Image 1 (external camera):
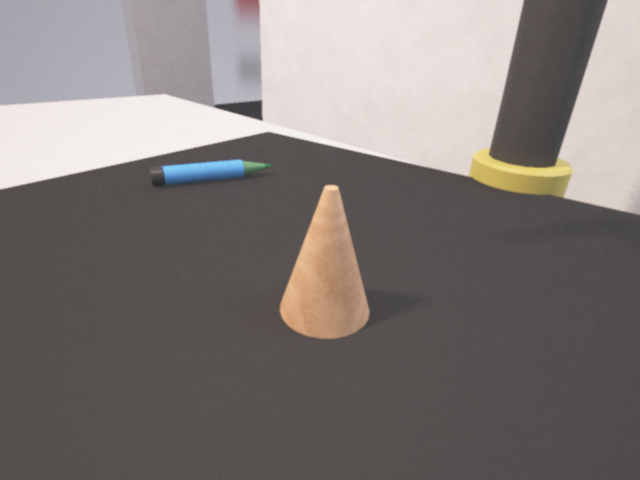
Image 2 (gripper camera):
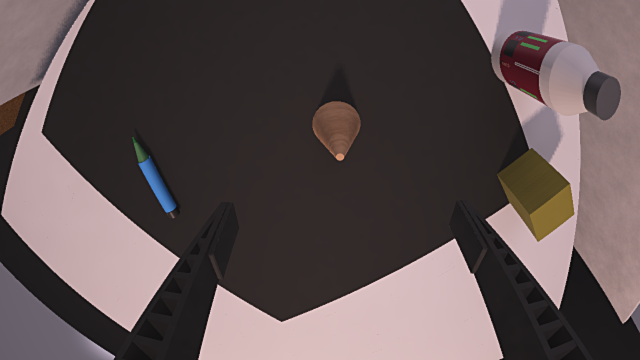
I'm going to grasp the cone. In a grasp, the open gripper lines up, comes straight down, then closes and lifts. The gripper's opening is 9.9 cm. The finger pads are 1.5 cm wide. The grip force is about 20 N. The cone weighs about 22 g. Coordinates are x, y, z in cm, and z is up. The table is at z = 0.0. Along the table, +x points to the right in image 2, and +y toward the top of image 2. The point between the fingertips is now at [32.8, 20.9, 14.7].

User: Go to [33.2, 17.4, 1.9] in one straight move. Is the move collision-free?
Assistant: Yes
